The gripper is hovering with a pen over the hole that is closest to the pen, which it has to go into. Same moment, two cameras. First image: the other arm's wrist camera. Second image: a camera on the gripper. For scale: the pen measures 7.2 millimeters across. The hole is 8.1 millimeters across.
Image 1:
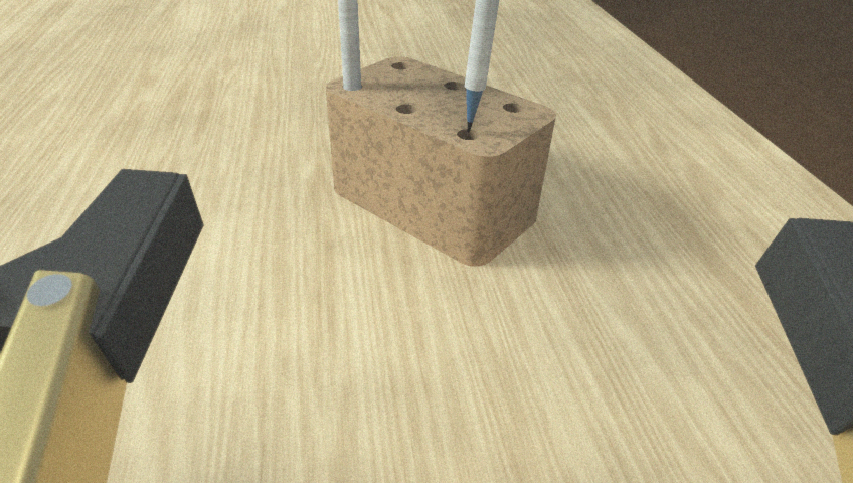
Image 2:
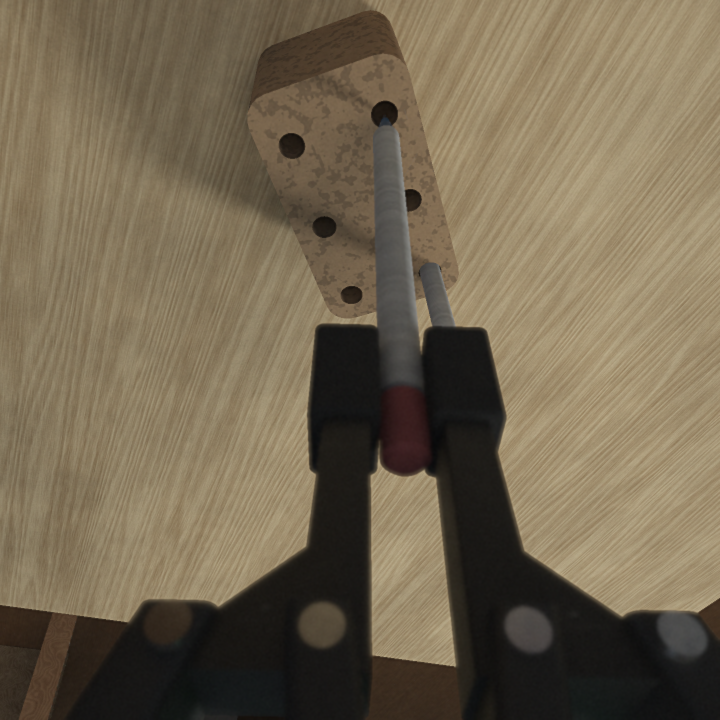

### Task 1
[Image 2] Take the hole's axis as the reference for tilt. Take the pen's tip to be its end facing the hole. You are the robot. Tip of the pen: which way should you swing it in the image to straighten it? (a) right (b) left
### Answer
b
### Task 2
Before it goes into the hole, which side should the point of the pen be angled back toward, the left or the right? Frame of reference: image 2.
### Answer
It should be angled back toward the left.
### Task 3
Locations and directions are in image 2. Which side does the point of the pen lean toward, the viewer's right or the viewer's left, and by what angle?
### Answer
The viewer's right, 4°
